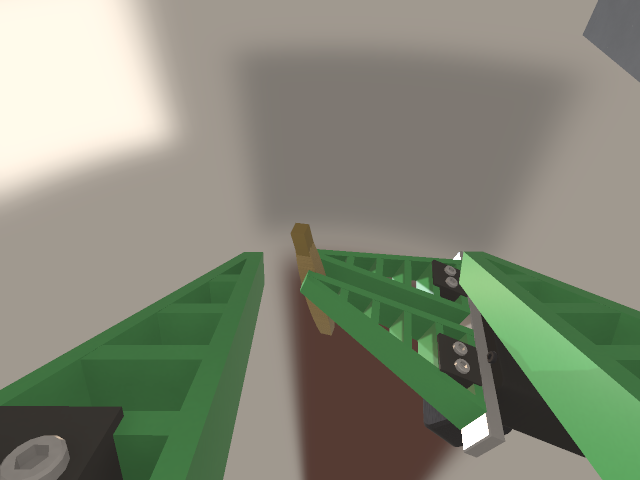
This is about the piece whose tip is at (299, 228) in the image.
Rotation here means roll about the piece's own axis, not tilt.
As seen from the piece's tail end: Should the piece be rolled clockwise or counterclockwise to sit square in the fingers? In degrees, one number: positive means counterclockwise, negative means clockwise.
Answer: -9
